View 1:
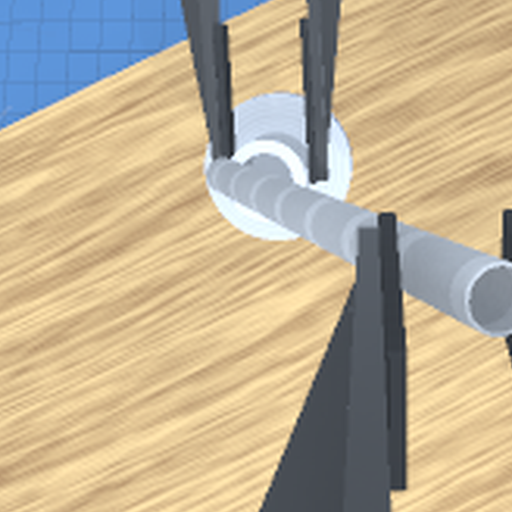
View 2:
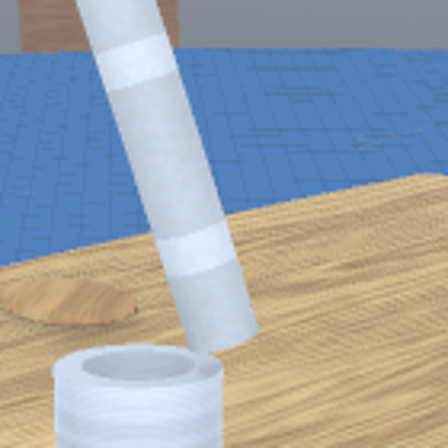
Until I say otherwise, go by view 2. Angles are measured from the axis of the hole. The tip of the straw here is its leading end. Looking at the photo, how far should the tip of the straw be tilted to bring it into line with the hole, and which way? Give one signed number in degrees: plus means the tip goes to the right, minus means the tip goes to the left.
-17.1°

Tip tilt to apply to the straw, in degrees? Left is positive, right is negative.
+17.1°

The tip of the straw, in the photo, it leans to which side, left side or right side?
right

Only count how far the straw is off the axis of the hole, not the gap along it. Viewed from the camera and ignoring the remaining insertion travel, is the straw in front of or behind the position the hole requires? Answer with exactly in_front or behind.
in_front

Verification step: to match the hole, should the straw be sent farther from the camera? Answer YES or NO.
YES

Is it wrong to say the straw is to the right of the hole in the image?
No
